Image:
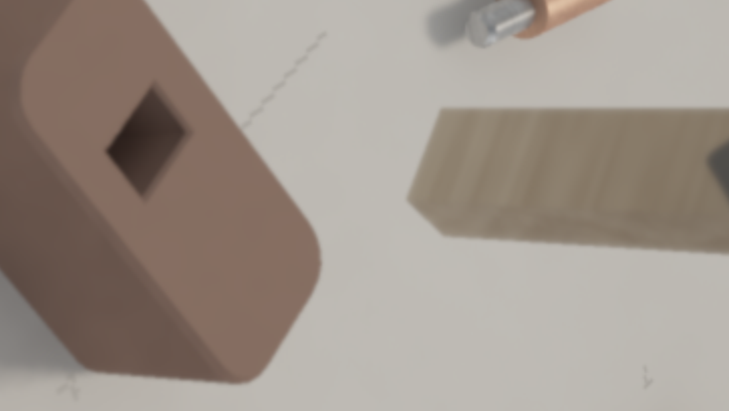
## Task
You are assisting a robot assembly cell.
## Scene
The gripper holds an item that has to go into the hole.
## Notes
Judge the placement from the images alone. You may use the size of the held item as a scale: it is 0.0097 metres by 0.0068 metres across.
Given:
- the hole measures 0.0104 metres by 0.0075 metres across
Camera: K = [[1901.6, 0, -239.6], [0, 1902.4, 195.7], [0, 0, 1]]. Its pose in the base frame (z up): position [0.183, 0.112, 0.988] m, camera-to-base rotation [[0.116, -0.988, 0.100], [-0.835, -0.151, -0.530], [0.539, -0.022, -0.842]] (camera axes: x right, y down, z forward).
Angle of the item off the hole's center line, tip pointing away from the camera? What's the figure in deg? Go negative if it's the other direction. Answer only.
-3
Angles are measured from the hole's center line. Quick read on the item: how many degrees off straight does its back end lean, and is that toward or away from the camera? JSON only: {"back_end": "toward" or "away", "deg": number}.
{"back_end": "away", "deg": 3}
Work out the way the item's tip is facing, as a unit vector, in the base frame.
[0.05, 0.07, -1.00]
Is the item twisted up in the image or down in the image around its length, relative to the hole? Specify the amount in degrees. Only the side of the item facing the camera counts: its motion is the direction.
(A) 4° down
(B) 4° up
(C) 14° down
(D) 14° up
C
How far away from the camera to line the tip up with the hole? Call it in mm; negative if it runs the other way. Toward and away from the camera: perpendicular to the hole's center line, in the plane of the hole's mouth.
6
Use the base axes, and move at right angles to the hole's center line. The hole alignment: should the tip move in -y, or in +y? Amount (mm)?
5 mm -y
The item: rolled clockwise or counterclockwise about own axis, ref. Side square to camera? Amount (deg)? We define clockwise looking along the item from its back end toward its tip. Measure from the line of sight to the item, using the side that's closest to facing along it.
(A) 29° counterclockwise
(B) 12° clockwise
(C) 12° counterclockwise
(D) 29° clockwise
D
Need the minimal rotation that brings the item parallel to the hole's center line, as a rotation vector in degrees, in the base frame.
[-4, 3, 0]
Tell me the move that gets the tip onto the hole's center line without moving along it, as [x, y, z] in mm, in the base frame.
[5.7, -4.8, 0.0]
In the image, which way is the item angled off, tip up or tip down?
Tip up
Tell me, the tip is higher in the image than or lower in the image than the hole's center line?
Lower
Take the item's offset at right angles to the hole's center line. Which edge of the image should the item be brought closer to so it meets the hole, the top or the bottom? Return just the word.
top
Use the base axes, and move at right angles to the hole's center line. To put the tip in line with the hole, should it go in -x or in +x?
+x
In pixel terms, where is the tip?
[442, 172]
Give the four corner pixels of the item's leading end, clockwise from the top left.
[441, 107], [477, 145], [443, 236], [405, 200]
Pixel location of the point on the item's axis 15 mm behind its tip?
[598, 177]
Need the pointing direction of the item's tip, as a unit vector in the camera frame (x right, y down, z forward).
[-0.59, -0.04, 0.81]
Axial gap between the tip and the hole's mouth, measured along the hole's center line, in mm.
43 mm
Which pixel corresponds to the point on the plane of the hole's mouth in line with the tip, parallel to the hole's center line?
[112, 185]
